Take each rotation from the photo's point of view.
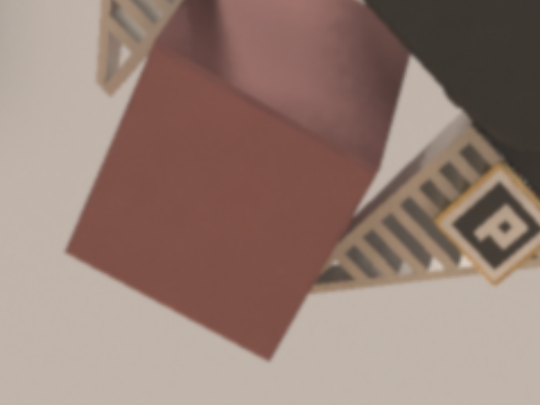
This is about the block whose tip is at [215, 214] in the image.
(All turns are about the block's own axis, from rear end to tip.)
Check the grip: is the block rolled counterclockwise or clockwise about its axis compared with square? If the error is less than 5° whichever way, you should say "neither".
Counterclockwise
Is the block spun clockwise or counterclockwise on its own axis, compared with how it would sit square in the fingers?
Counterclockwise
